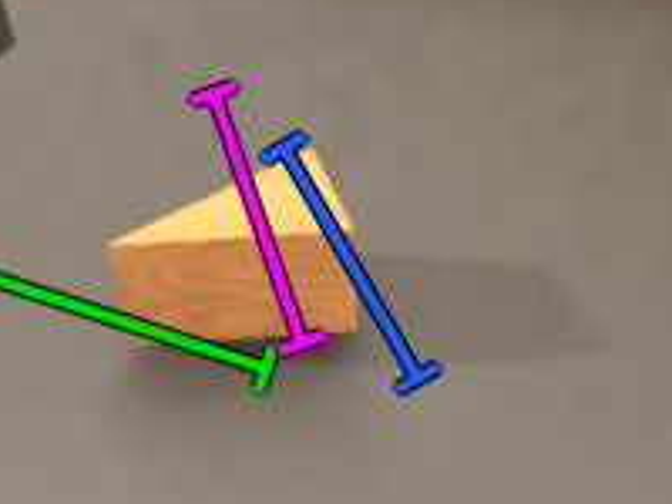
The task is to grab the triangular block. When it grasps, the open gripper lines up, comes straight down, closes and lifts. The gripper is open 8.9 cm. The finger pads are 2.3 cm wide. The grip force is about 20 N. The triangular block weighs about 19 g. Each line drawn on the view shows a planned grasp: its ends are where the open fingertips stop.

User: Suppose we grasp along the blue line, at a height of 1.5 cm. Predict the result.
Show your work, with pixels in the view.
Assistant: Open fingertips: (283, 147) and (417, 378)
Way in: clear.
The fingers overlap it by 2.1 cm from their tips.
Width at the pads: 3.1 cm
Once gripped, the pads press on it head-on.
Weight: about 19 g
Center of mass: (265, 259), 1.6 cm horizontally from the middle of where it's gripped
The pads can hold that.
Answer: It's held firmly, and lifts cleanly.
